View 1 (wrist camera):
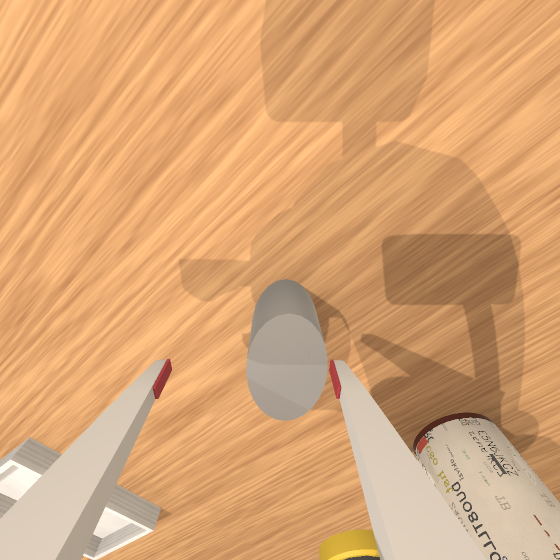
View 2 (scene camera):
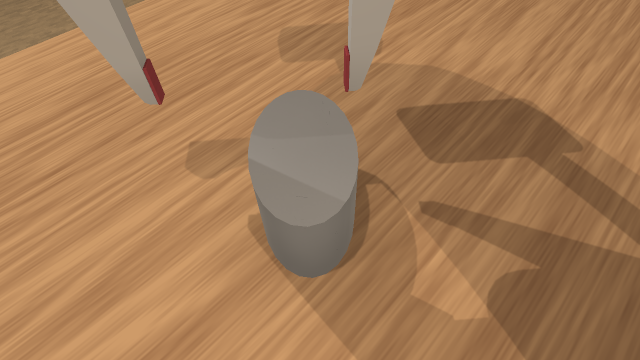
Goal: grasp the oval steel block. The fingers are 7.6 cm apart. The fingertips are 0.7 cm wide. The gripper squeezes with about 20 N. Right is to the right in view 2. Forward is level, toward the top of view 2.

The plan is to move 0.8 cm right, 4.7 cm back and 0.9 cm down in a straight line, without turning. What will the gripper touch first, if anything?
Nothing
